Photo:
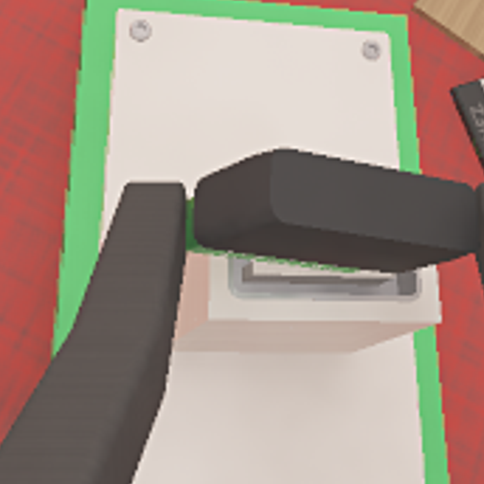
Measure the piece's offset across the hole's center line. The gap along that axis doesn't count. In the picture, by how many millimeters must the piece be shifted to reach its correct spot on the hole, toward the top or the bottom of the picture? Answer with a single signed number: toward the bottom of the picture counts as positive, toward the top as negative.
+1.2 mm

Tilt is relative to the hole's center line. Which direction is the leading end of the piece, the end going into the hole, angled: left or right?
left

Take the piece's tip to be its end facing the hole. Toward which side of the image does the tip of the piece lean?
Left

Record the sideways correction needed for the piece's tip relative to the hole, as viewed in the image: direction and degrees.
Right, 18°

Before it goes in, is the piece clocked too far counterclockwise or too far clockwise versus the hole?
clockwise

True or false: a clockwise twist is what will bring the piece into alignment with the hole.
False

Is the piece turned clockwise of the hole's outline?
Yes.

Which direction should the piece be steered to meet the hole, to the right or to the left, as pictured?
It should be steered to the right.

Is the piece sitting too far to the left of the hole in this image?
Yes
